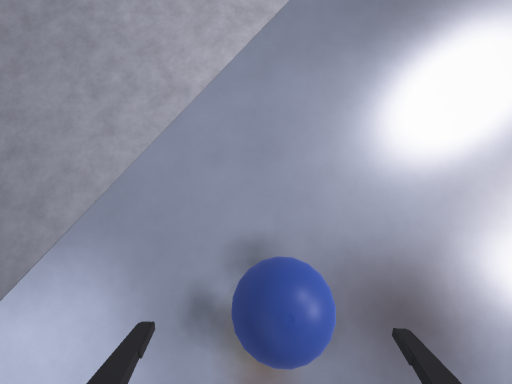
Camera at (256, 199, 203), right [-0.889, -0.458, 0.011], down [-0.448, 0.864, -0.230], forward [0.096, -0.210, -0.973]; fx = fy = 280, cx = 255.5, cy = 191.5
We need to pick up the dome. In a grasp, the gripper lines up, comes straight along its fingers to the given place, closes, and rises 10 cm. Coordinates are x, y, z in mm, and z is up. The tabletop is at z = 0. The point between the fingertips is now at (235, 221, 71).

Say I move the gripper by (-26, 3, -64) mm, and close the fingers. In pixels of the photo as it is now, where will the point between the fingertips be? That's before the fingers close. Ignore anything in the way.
(300, 328)

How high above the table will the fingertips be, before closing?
8 mm

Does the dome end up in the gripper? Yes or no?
Yes
